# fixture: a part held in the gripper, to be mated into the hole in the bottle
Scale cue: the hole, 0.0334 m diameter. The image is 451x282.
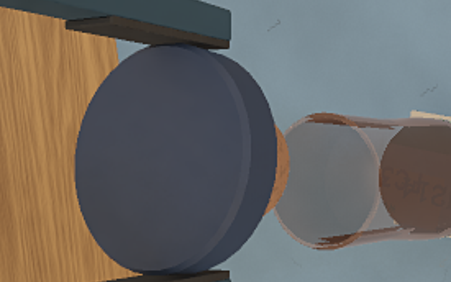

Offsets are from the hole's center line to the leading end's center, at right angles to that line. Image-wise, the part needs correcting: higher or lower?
Lower
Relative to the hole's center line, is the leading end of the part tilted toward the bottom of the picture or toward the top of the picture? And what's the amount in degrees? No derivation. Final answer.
Down, 4 degrees
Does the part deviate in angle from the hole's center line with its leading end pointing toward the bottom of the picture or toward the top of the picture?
Down
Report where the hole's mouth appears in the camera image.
(321, 181)
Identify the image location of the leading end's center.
(244, 167)
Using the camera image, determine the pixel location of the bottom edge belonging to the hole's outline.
(322, 245)
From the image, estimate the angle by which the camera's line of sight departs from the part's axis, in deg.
43 degrees
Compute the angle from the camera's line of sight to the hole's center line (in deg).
37 degrees
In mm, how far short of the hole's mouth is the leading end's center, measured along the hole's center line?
28.4 mm
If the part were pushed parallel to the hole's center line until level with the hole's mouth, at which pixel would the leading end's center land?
(323, 167)
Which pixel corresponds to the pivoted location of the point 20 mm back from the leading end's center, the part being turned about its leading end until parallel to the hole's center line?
(171, 167)
